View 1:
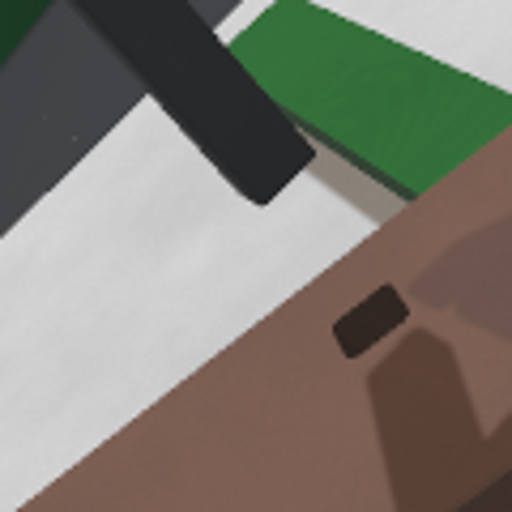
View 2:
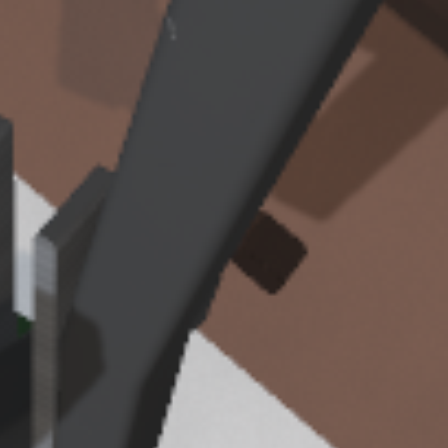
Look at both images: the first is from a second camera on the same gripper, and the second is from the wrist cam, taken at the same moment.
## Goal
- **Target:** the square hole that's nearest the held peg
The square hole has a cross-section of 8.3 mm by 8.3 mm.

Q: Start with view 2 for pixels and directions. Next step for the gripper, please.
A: Twist the held peg 14° clockwise, as seen from its back end. Shift the held peg 2.5 mm right and 1.1 mm down in the image. Then push it straight in.

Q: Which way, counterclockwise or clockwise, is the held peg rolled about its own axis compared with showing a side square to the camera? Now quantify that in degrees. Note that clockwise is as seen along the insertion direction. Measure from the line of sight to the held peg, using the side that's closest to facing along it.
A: Counterclockwise, 32°
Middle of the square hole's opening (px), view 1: (369, 321)
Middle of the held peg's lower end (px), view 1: (276, 172)
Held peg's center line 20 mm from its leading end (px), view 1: (151, 30)
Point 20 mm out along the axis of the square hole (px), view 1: (258, 192)
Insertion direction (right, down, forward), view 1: [0.61, 0.69, 0.39]
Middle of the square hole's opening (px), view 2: (267, 253)
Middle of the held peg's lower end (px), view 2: (183, 285)
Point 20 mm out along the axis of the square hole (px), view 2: (203, 296)
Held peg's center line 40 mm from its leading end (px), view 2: (16, 400)
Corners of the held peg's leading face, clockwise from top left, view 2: (165, 240), (224, 270), (201, 329), (144, 299)
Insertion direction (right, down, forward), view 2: [0.49, -0.41, 0.77]
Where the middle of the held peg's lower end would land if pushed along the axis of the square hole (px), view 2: (249, 242)
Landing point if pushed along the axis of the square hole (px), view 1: (388, 303)
